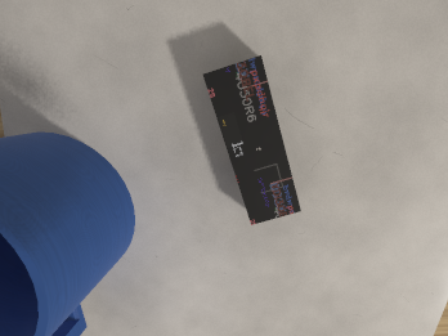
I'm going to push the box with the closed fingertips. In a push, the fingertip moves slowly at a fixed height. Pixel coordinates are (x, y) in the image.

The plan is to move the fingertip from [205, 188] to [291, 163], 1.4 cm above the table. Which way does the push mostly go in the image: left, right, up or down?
right

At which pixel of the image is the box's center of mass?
[256, 145]

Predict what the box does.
It slides, and turns counterclockwise by about 45° (seen from above).
